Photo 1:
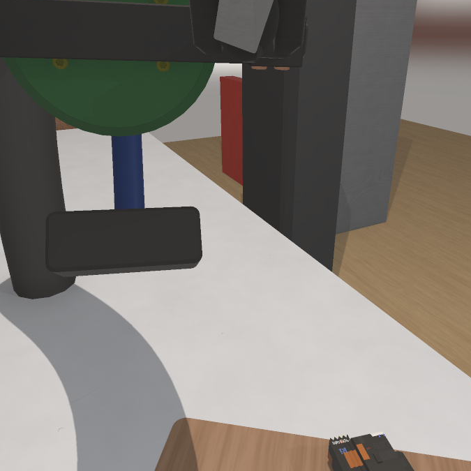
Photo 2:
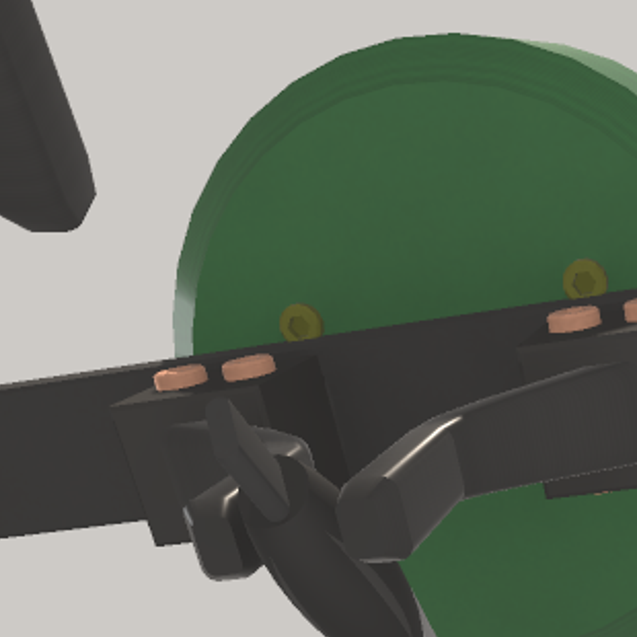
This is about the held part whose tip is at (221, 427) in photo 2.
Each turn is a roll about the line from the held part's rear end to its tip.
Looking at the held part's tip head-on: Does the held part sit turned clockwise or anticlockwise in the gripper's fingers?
Anticlockwise
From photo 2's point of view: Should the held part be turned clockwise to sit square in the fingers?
Yes
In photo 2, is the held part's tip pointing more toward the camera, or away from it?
Toward
